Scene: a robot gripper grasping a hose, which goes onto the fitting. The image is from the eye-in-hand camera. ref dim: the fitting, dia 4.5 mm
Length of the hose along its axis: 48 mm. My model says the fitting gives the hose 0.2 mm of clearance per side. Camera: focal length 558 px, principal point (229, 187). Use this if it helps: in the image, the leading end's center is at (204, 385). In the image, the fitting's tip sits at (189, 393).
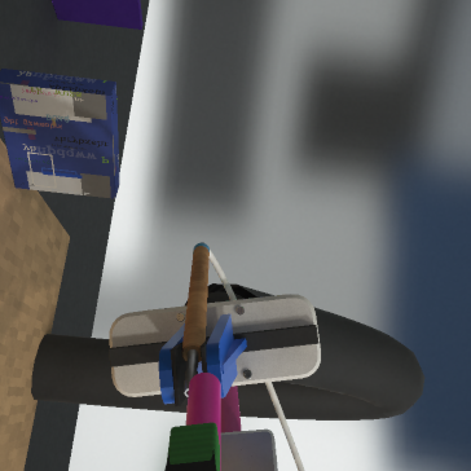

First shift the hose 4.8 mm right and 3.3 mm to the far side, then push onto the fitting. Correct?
Not yet. That move goes the wrong way. Move the hose 4.8 mm left and 3.3 mm to the far side. Then guide it straight on.
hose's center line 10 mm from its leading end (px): (203, 405)
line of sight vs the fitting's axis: 36 degrees
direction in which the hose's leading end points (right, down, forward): [-0.02, -0.27, 0.96]
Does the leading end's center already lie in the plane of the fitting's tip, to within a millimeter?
yes
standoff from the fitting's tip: 0.2 mm
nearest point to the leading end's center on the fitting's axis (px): (189, 393)
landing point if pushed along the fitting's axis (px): (204, 385)
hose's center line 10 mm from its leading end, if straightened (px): (203, 405)
